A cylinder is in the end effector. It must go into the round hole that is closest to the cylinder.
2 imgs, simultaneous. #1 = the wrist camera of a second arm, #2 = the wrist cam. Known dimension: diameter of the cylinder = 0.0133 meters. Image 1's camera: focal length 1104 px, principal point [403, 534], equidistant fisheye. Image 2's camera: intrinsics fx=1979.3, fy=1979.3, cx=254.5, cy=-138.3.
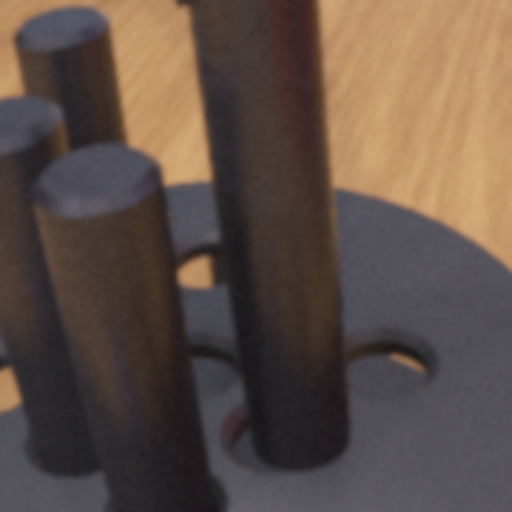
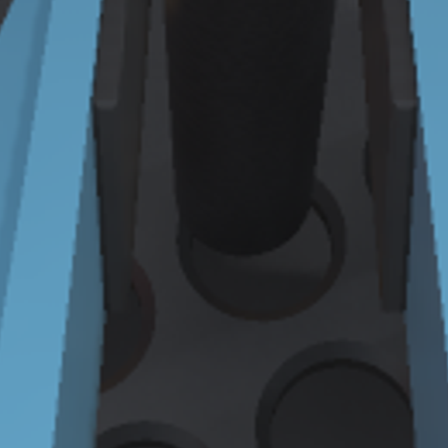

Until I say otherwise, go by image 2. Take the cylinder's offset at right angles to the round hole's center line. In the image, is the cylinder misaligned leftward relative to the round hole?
Yes

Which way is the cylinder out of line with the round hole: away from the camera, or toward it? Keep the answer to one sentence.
It is out of line away from the camera.

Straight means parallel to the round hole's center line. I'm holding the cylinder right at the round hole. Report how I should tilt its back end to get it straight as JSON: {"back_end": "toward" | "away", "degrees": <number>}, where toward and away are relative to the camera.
{"back_end": "away", "degrees": 2}

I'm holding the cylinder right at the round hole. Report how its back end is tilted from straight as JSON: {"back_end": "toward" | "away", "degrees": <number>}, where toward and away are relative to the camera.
{"back_end": "toward", "degrees": 2}

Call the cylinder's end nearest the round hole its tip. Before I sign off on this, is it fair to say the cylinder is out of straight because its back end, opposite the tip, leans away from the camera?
No
